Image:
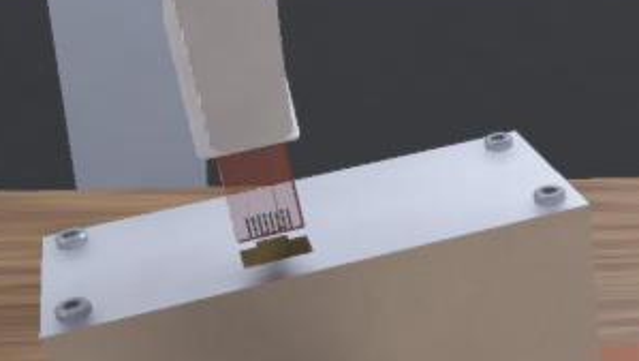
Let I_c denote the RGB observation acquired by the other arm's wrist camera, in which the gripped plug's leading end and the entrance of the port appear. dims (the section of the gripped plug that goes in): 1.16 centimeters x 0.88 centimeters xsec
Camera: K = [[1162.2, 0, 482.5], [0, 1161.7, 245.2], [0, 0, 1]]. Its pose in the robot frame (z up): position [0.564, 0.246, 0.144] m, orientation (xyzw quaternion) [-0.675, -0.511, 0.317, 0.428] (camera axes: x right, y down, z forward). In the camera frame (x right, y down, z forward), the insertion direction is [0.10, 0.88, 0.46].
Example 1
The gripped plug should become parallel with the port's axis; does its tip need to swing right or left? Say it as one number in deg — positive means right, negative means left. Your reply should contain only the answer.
-2
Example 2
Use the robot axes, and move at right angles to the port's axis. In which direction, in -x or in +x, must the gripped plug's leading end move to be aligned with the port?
-x
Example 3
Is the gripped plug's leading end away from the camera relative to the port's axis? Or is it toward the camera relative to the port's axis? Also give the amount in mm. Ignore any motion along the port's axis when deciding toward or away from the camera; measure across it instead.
toward, 3.3 mm
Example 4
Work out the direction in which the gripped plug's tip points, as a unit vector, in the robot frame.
[0.35, 0.13, -0.93]
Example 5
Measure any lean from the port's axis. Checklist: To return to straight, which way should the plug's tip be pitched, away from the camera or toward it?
The tip should be pitched 20° away from the camera.
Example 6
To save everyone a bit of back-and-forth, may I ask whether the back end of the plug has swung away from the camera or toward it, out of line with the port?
Away
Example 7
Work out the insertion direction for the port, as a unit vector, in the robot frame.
[0.00, 0.12, -0.99]
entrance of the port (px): [276, 251]
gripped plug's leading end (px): [270, 234]
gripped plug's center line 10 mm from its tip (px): [256, 177]
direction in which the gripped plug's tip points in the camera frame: [0.21, 0.97, 0.14]
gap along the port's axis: 5.1 mm
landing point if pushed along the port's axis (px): [276, 260]
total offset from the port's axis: 3.3 mm
